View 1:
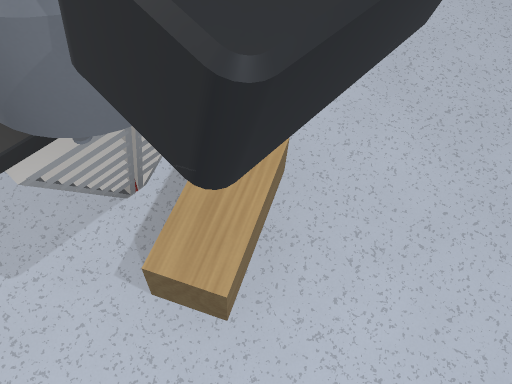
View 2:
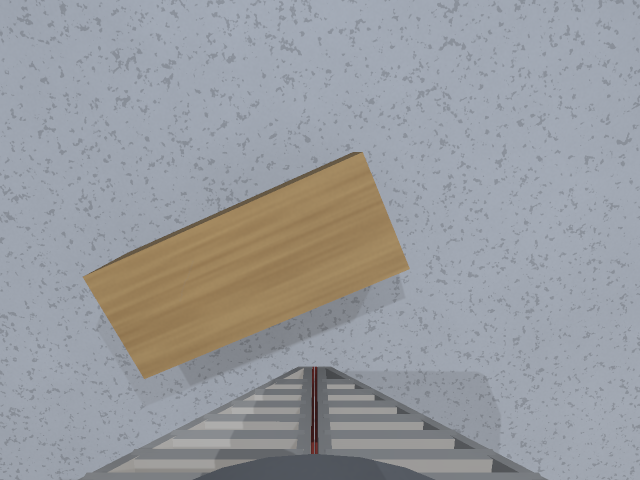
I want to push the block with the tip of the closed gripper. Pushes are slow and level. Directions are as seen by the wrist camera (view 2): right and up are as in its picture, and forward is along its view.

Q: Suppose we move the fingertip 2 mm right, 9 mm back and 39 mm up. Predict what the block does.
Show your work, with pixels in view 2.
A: The push goes from (314, 380) to (321, 244).
In view 2, it goes mostly up.
The center of mass is at (253, 260).
The push's line passes right of the center of mass.
Pushing up, right of the center of mass, turns it counterclockwise.
Answer: It slides, and turns counterclockwise by about 30° (seen from above).

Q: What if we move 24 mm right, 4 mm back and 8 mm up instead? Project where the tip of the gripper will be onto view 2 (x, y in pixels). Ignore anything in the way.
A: (398, 355)

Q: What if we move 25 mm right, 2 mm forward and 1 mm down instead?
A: (400, 382)
